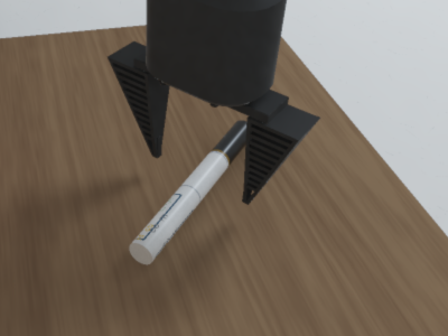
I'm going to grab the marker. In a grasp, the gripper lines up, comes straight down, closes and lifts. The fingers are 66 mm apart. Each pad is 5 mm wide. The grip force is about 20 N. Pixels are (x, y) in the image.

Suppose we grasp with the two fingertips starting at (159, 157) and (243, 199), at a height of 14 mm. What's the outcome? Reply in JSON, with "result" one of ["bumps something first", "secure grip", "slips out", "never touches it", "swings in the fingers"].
{"result": "slips out"}
